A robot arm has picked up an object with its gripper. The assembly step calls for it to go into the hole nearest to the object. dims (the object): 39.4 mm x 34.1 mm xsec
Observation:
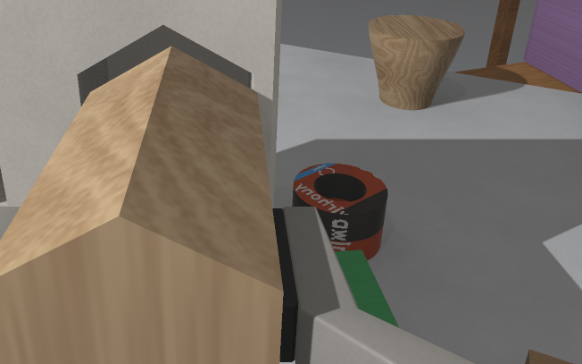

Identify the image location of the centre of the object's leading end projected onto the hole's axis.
(167, 123)
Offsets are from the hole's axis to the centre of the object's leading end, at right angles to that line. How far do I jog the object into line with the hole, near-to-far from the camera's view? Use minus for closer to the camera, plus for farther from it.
-2.2 mm
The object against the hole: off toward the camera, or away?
away
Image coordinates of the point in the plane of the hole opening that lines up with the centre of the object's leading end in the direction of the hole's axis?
(176, 131)
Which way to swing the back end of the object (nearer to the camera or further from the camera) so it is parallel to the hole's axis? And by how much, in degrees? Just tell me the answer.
0.0°
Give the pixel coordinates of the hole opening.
(167, 120)
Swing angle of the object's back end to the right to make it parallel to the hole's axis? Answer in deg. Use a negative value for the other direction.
0.0
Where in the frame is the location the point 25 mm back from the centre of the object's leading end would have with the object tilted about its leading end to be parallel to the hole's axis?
(162, 203)
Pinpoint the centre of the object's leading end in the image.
(175, 135)
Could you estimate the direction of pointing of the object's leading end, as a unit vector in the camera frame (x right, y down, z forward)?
[0.00, -0.40, 0.92]
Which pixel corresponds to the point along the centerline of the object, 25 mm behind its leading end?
(162, 203)
